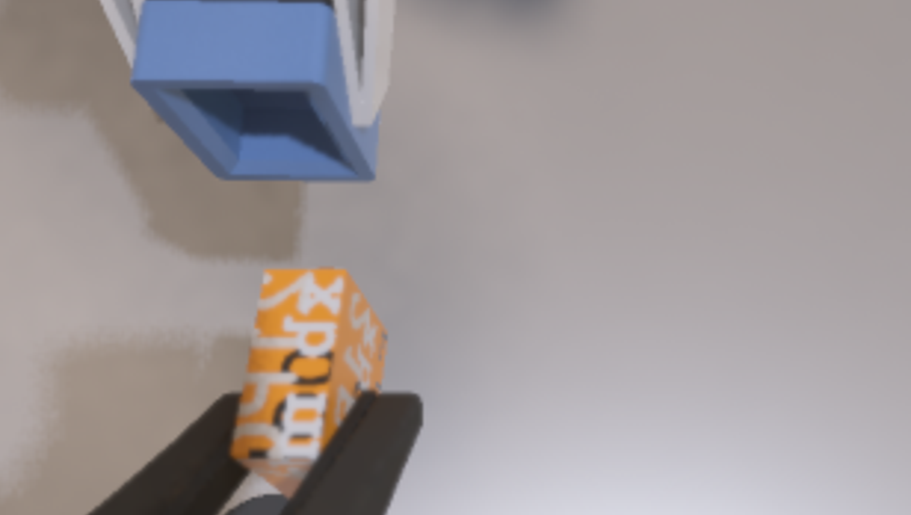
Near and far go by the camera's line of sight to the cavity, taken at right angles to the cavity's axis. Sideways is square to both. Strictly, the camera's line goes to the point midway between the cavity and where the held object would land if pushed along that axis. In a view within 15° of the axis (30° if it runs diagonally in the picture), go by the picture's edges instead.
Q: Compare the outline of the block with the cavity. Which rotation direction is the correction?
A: Clockwise

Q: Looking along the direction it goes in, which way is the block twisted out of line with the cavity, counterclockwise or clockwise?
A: It's twisted 4° counterclockwise out of line.

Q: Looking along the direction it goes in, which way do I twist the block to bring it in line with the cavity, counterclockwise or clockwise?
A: Twist it 4° clockwise.

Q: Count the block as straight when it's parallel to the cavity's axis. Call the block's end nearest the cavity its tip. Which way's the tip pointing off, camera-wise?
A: Away from the camera.

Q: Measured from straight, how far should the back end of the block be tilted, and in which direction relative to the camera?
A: 8°, away from the camera

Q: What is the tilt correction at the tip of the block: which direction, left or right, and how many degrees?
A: Left, 4°

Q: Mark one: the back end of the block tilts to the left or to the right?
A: left

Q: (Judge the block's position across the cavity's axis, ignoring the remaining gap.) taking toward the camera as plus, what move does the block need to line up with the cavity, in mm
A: -11.4 mm

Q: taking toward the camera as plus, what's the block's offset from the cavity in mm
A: +11.4 mm

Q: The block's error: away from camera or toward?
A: Toward the camera.

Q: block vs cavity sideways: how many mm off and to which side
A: 11.6 mm, right

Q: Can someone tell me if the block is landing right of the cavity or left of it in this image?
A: It's landing right of it.

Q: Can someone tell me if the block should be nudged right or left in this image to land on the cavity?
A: It should be nudged left.
